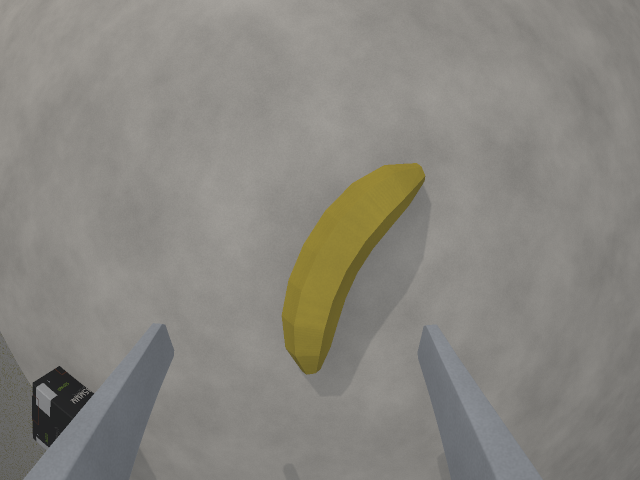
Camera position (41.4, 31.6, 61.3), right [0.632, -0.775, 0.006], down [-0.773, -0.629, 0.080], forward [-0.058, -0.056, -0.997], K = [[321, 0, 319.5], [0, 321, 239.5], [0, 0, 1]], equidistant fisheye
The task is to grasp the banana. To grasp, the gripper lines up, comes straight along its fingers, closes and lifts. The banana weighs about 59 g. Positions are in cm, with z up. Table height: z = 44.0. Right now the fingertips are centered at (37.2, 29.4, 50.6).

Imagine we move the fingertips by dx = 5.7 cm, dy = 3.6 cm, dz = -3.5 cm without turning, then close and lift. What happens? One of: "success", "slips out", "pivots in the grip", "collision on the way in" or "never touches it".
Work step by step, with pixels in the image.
Open fingertips: (211, 170) and (417, 168)
Their height above the table: 3.1 cm
Way in: clear.
Between the pads: nothing. They close 0.4 cm short of it.
Answer: never touches it

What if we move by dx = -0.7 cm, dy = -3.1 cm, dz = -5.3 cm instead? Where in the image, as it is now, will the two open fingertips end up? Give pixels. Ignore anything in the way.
(250, 346) and (422, 342)

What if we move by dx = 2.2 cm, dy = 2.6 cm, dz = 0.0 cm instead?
(148, 251) and (410, 249)

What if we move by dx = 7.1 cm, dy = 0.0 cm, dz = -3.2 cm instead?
(290, 193) and (490, 196)

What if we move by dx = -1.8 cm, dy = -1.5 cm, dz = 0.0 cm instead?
(178, 390) and (414, 393)
